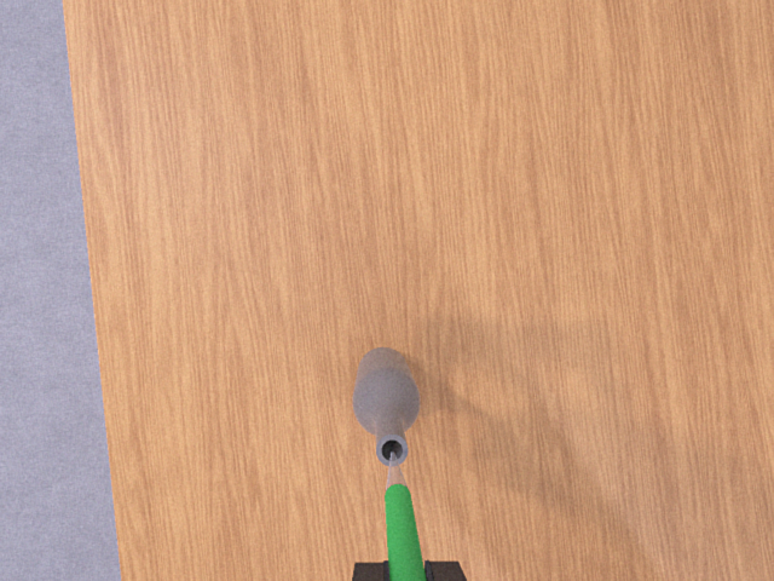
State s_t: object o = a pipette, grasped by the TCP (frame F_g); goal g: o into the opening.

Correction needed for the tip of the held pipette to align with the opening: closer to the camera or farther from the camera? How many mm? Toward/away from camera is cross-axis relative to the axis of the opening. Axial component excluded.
1.5 mm farther
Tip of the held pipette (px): (392, 453)
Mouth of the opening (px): (392, 450)
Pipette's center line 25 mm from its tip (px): (396, 487)
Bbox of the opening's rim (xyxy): [381, 439, 402, 461]
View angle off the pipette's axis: 25°
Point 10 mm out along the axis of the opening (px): (393, 461)
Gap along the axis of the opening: 6.3 mm
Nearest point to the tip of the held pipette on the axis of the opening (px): (392, 457)
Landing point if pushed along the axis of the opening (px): (392, 447)
